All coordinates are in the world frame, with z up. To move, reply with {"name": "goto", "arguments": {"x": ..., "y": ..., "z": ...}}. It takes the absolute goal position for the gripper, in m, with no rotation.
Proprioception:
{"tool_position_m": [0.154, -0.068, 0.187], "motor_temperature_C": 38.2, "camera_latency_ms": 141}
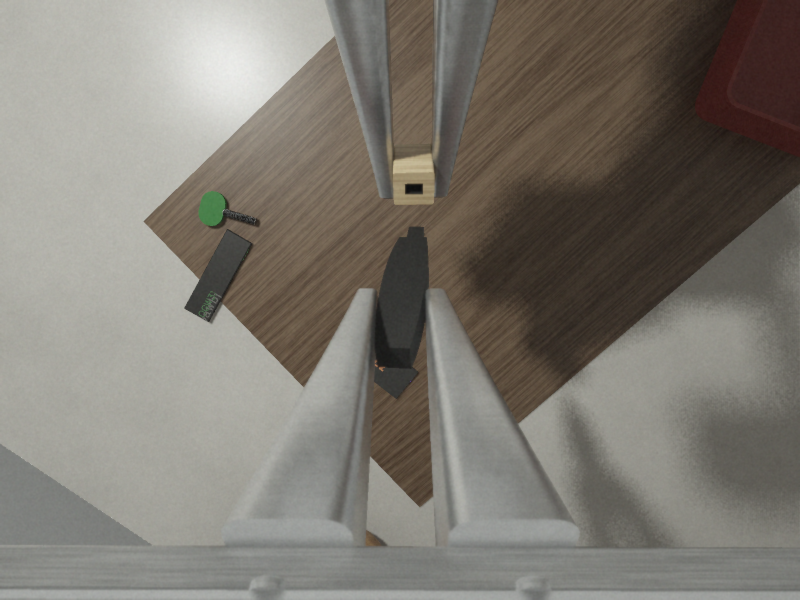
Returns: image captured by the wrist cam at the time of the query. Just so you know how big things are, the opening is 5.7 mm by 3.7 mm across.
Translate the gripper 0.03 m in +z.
{"name": "goto", "arguments": {"x": 0.154, "y": -0.068, "z": 0.217}}
